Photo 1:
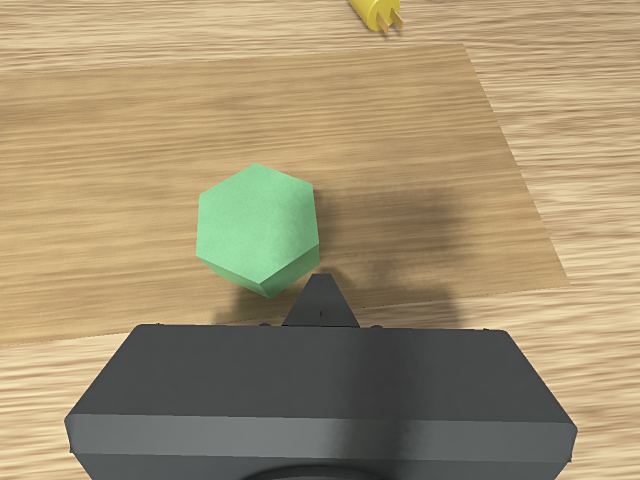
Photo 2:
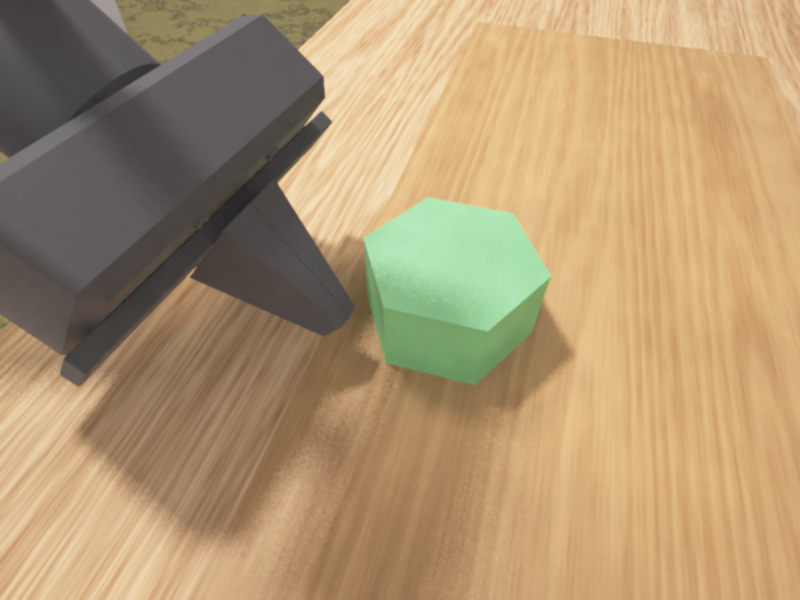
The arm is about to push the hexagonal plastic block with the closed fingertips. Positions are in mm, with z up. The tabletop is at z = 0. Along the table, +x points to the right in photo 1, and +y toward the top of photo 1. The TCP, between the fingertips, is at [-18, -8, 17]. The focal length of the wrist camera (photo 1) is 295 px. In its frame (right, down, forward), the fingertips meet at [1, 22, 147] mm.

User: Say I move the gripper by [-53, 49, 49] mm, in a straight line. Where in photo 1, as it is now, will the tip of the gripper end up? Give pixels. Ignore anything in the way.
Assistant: [193, 138]

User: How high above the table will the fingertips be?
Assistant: 66 mm

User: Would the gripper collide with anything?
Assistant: Yes.
